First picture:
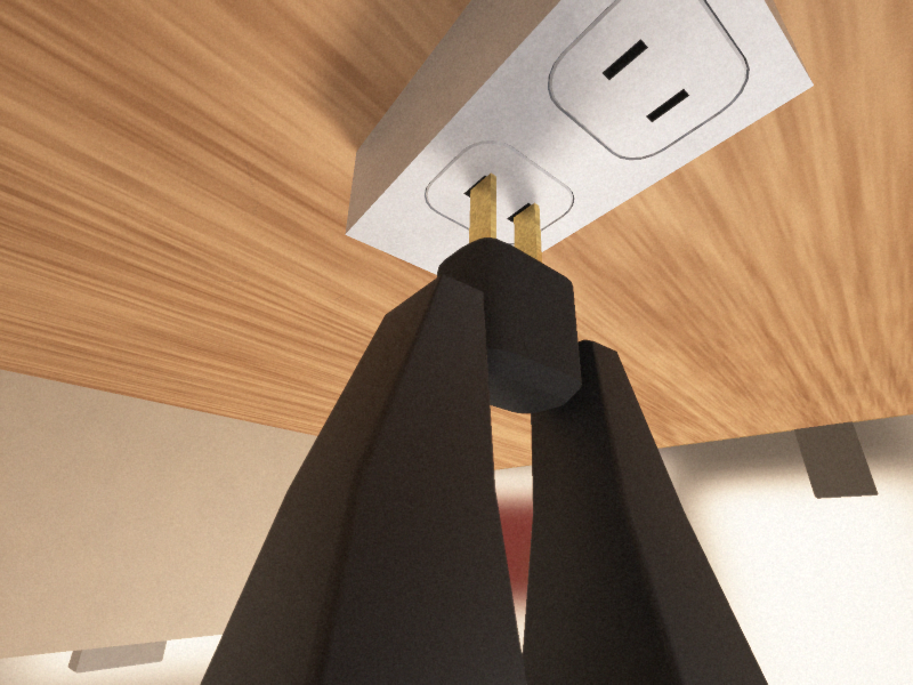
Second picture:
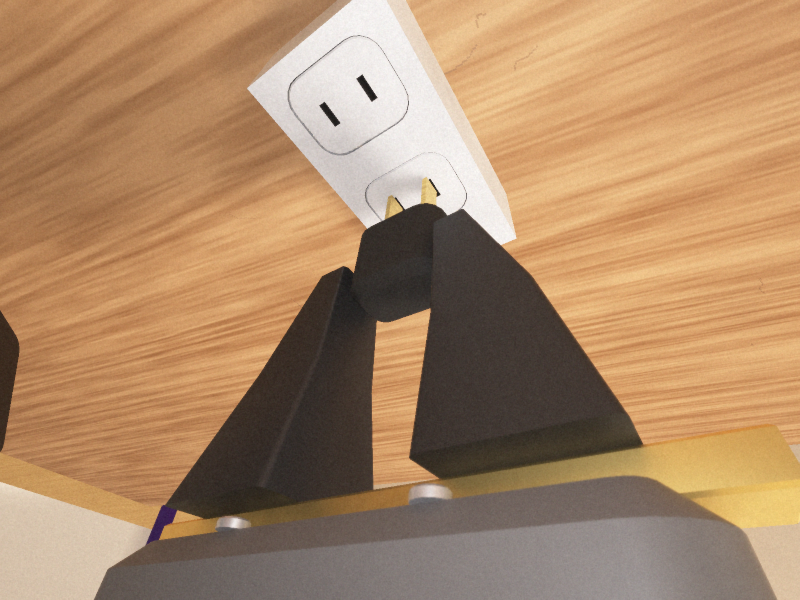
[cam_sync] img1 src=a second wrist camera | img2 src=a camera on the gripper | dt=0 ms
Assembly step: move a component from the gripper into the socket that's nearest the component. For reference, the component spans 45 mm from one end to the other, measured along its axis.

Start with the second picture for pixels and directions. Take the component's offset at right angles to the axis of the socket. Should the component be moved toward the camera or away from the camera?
away from the camera
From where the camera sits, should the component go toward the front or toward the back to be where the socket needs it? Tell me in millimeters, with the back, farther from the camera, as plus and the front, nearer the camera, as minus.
+1.5 mm
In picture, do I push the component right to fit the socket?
Yes
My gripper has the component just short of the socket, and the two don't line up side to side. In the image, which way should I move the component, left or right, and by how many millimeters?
Right, 1.1 mm
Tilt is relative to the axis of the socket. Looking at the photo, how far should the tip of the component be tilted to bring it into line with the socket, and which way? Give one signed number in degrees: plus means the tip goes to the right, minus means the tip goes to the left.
-2°
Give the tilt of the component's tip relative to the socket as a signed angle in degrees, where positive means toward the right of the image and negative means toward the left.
+2°
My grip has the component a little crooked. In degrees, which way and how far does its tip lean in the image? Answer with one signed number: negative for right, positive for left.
-2°
